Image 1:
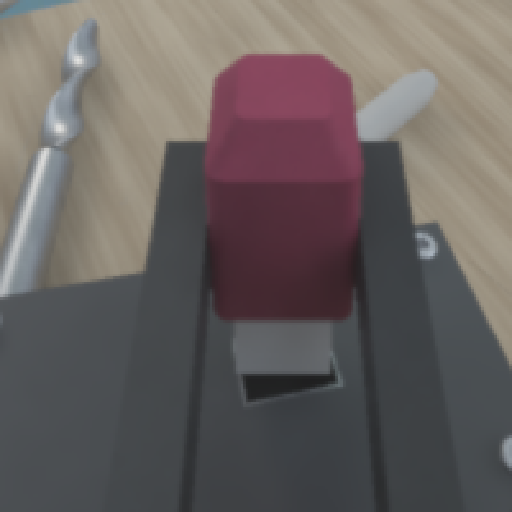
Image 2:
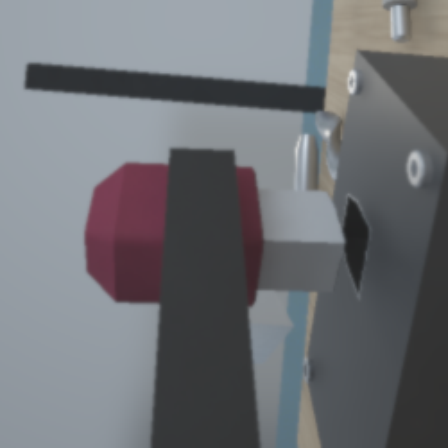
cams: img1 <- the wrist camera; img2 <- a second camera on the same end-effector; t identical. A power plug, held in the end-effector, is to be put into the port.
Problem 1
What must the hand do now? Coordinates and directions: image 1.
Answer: Roll the power plug 13.4° counterclockwise, as seen from its rear end. Then guide it straight in.
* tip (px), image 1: (282, 326)
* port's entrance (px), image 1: (281, 345)
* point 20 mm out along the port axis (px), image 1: (286, 255)
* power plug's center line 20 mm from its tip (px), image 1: (283, 236)
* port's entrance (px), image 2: (354, 238)
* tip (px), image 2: (331, 236)
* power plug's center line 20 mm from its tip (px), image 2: (231, 233)
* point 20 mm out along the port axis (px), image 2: (254, 230)
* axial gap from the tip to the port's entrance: 4.5 mm
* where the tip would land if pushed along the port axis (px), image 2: (354, 238)
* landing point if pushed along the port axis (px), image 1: (281, 346)
